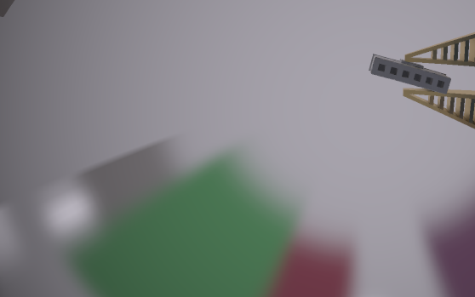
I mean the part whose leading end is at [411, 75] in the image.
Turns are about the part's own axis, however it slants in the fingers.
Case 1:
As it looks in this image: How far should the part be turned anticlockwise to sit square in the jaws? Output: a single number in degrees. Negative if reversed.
13

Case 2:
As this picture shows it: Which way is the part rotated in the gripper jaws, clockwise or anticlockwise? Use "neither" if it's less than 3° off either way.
Clockwise

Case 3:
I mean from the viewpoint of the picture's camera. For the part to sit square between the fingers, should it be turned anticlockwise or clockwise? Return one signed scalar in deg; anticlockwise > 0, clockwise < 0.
13
